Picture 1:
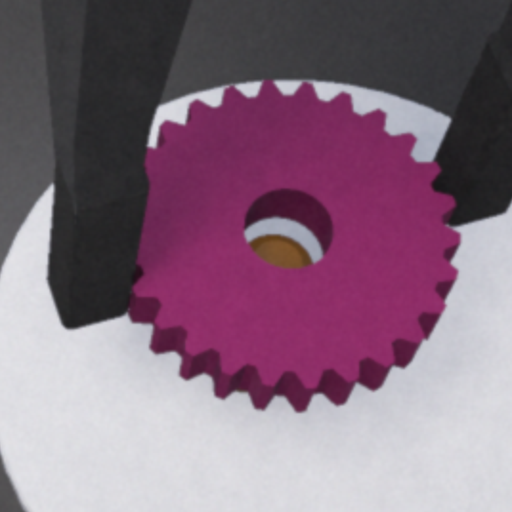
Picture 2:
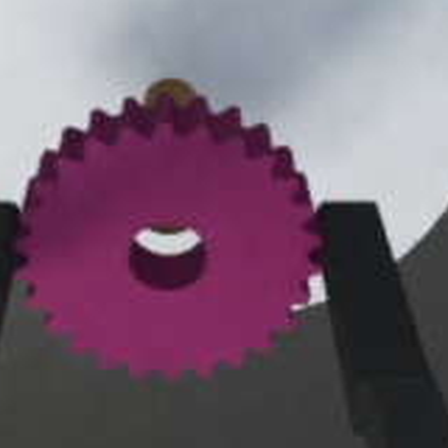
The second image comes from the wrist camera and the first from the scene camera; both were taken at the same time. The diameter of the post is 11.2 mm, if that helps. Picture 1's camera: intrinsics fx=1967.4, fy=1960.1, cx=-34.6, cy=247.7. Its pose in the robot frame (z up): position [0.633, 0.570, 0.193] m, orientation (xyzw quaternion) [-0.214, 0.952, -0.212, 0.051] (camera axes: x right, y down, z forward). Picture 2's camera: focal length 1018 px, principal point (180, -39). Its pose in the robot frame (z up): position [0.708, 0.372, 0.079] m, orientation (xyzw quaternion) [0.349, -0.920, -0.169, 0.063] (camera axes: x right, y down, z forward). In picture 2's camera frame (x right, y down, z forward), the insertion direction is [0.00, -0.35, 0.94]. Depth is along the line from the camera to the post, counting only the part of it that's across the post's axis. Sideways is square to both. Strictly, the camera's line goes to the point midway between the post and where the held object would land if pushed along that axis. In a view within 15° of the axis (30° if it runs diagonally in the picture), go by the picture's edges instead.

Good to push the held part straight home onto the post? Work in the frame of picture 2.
Yes. It's lined up and straight, so guide it straight on.
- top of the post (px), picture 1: (277, 263)
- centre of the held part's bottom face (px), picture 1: (279, 256)
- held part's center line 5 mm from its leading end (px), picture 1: (284, 241)
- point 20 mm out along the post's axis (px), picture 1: (297, 200)
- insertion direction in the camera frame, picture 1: [0.01, 0.43, 0.90]
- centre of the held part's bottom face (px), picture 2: (168, 221)
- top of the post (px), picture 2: (168, 214)
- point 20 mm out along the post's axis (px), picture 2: (166, 295)
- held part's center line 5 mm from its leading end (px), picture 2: (167, 240)
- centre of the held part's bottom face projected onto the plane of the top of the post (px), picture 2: (168, 214)
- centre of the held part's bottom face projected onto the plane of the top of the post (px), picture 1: (277, 263)
